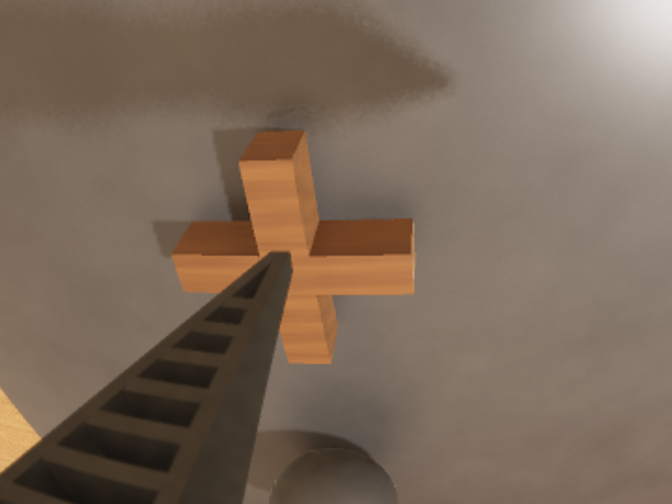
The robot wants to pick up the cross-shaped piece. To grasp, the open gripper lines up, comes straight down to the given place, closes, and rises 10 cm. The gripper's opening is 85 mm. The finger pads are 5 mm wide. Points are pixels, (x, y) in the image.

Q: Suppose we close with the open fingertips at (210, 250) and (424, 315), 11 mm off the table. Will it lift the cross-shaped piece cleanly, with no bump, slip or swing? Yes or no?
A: No
